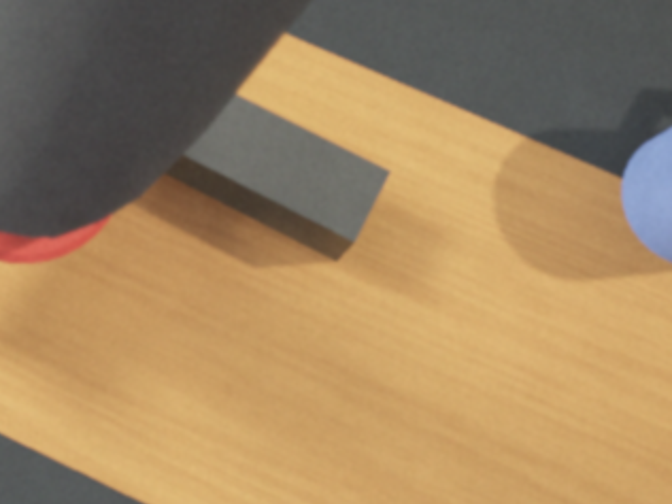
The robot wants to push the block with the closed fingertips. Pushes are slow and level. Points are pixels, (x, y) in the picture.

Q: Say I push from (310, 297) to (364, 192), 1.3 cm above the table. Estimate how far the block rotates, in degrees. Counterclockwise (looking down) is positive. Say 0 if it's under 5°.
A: 29
